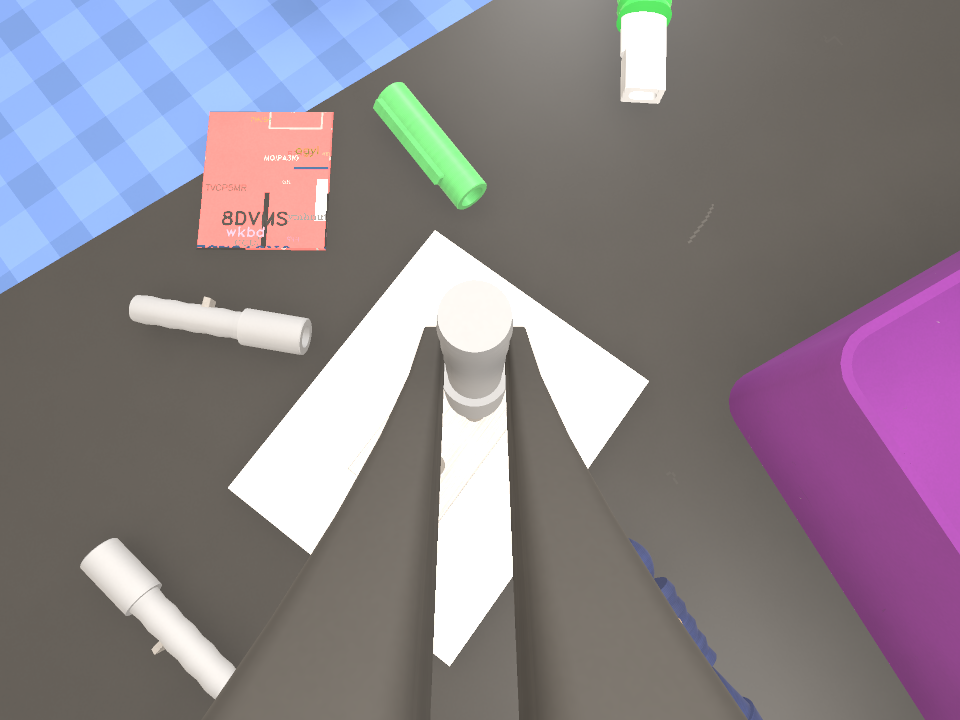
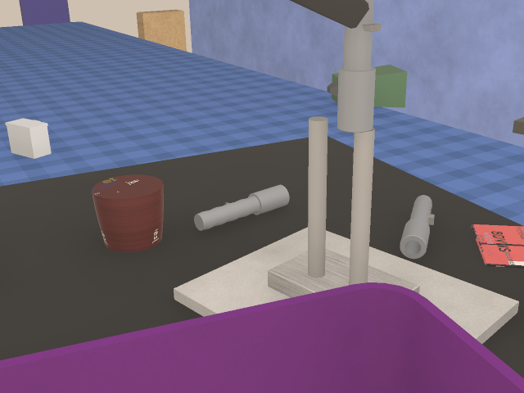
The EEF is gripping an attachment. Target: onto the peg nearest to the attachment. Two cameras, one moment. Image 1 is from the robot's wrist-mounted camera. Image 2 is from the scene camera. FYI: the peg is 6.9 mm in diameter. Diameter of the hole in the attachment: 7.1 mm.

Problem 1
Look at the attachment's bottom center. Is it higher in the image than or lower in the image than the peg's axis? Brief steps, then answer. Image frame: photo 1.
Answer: Bottom at (474, 389), peg at (474, 374)
Gap along the axis ≈ 0.2 mm
Pushed straight on, it lands at (474, 389)
Its miss has a component of 15.6 px toward the bottom of the picture
Scale that way ≈ 4.82 px/mm
Offset = 15.6 / 4.82 = 3.2 mm
Final answer: lower

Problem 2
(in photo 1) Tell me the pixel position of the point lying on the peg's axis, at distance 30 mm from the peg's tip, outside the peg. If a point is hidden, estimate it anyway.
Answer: (474, 340)

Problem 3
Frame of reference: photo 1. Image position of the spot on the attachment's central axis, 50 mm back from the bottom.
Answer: (474, 329)

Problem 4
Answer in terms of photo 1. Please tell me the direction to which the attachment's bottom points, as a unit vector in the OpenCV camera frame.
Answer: [0.00, 0.19, 0.98]

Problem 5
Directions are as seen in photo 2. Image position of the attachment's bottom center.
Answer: (354, 128)

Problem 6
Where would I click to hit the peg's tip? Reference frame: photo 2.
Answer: (364, 128)

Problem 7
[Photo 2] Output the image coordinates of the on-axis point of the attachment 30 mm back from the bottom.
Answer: (358, 37)

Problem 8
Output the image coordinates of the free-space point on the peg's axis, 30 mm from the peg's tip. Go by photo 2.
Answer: (368, 38)

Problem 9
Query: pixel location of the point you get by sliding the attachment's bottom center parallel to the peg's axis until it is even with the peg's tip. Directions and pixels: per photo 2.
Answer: (354, 128)

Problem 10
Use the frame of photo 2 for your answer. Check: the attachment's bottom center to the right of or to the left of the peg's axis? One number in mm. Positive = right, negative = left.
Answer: -3.2

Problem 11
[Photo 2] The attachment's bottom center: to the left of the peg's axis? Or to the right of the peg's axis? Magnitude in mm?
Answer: left, 3.2 mm

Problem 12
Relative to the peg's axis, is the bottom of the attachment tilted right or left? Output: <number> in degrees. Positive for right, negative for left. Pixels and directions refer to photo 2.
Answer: 0

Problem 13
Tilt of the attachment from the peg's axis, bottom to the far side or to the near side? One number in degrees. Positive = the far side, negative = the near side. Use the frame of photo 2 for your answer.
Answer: 0
